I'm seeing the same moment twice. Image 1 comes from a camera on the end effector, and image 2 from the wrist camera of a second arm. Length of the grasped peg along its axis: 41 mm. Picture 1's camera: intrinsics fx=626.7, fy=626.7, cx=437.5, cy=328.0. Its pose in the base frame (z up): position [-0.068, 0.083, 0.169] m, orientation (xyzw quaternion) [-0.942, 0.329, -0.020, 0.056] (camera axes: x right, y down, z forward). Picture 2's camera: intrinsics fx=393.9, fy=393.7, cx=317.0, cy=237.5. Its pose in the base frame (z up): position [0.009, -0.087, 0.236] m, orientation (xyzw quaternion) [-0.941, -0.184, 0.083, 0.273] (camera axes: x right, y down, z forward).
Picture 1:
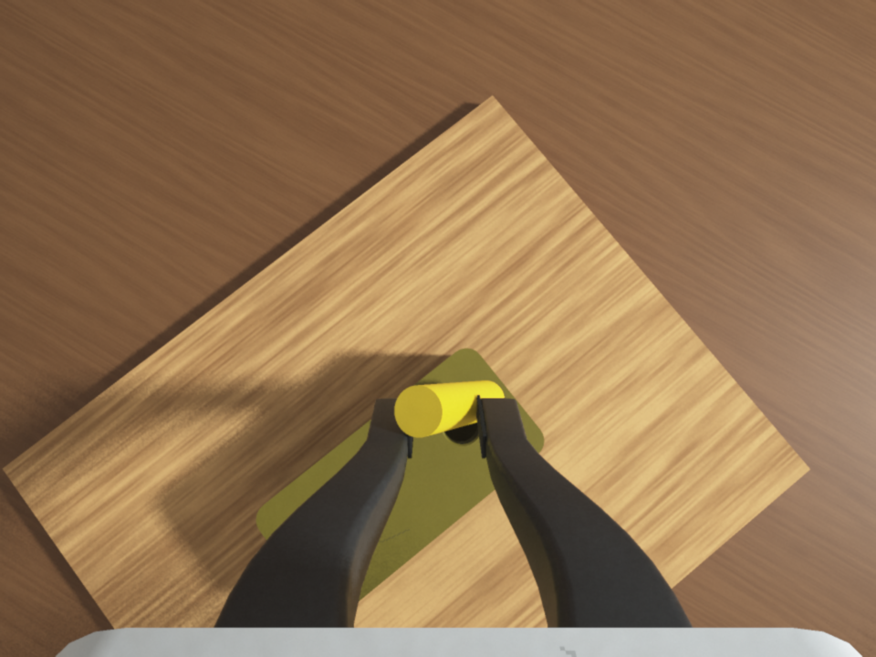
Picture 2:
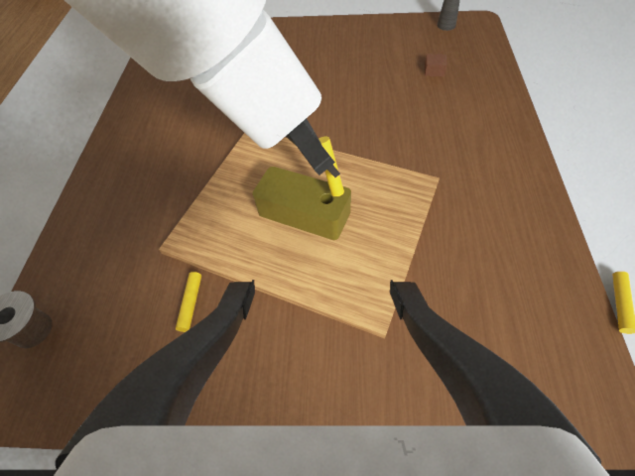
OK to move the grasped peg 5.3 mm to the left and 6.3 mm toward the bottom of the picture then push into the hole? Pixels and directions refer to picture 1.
No. Tilt the grasped peg's rear end 20.6 degrees to the right and 3.1 degrees toward the top of the picture, pivoting on its leading end. Then make that move, and slide it straight in.
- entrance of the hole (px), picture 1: (461, 425)
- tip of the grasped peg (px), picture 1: (485, 399)
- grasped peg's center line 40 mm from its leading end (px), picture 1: (421, 410)
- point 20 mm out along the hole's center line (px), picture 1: (465, 428)
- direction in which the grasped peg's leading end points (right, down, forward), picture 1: [0.35, 0.06, 0.93]
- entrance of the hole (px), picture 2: (326, 198)
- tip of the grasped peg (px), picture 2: (337, 192)
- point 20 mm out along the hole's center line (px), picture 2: (325, 180)
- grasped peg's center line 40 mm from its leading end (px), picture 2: (323, 142)
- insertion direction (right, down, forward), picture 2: [0.05, 0.54, 0.84]
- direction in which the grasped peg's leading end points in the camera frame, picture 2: [0.27, 0.74, 0.62]
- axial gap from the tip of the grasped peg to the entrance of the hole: 8.4 mm
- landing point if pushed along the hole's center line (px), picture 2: (337, 200)
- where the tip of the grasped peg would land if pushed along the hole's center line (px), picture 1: (483, 399)

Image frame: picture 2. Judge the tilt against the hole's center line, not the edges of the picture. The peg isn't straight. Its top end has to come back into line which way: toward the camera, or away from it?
toward

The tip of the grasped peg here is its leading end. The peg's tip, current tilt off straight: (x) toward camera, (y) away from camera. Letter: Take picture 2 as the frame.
x
